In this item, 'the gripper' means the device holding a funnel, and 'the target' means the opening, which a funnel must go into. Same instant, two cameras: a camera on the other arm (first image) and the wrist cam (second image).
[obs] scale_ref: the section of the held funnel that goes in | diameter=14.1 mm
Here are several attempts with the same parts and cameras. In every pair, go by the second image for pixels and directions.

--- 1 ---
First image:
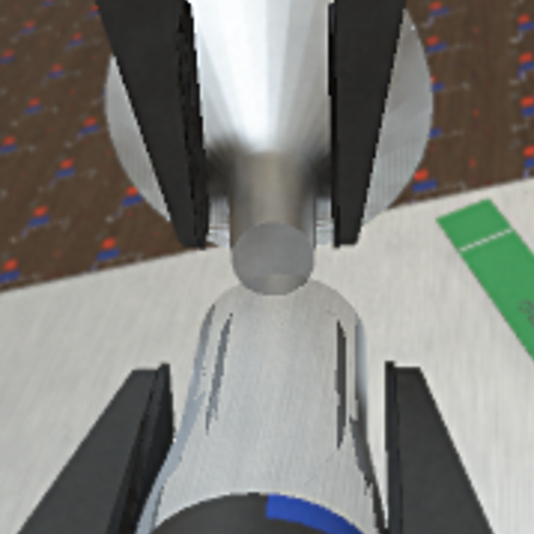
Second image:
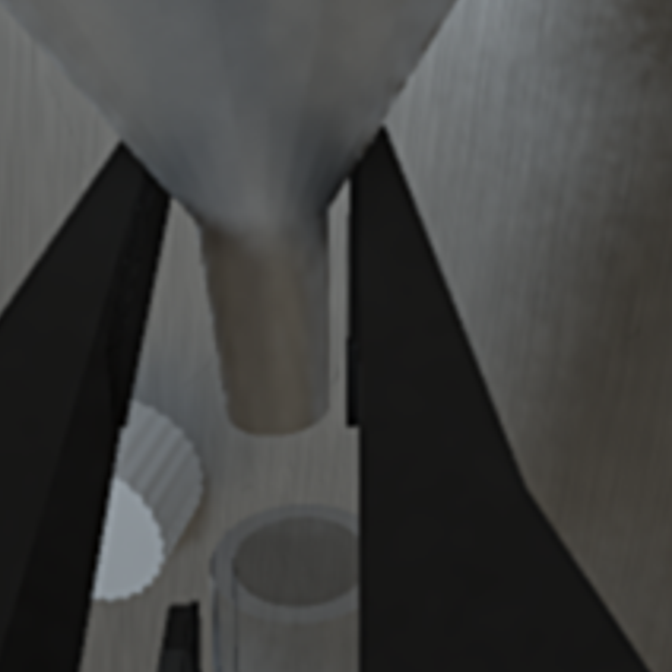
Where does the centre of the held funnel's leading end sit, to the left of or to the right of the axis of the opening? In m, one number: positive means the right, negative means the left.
-0.0024

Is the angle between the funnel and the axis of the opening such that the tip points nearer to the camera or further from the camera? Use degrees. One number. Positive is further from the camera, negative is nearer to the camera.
-1

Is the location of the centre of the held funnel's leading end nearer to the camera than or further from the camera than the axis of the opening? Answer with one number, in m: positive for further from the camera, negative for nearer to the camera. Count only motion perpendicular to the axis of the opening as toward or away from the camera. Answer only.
-0.0011

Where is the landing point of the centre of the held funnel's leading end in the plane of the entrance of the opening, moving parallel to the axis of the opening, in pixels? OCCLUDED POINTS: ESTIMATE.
(279, 567)

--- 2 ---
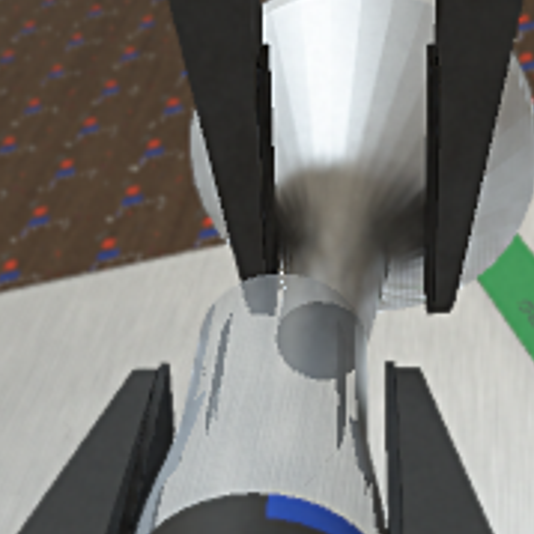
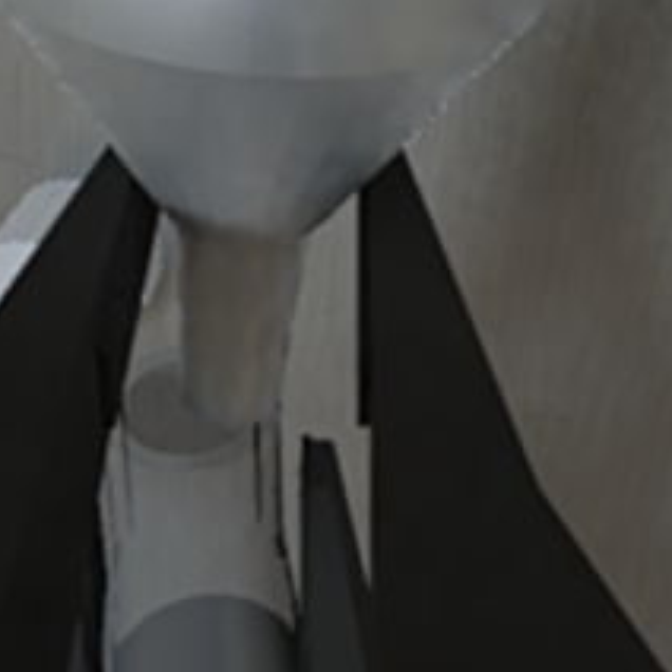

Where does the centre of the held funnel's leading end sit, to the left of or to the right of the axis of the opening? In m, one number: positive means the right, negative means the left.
0.0046

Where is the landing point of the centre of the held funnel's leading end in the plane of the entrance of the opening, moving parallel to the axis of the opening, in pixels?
(231, 403)

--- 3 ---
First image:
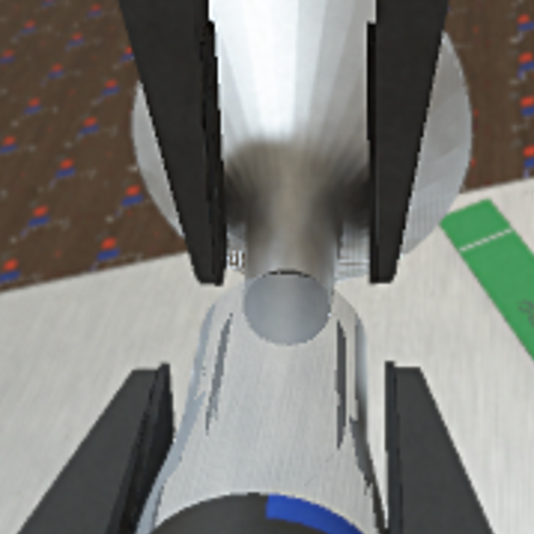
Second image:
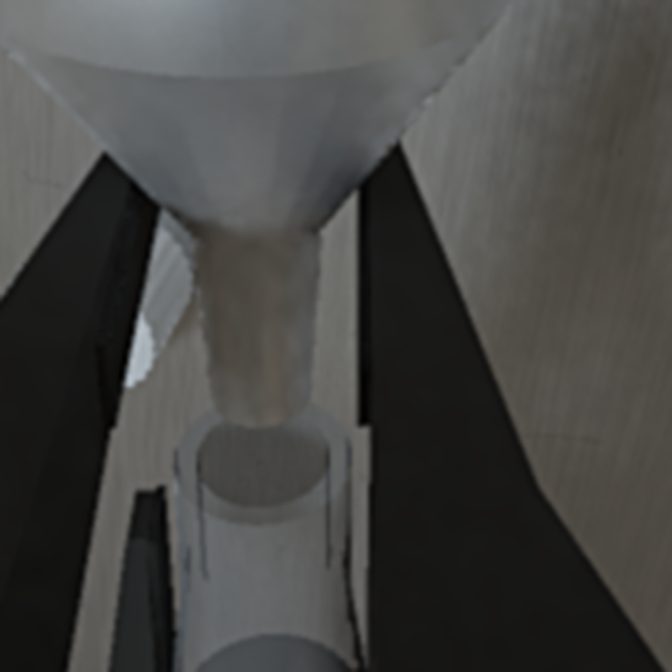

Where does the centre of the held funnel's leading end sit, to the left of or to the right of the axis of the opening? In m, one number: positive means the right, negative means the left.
0.0000

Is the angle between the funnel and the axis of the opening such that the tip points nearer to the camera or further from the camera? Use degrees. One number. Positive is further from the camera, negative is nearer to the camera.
0

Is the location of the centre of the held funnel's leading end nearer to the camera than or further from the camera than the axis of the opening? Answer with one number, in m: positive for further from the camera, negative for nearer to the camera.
0.0000

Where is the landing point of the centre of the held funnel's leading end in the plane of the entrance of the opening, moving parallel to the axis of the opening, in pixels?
(263, 456)
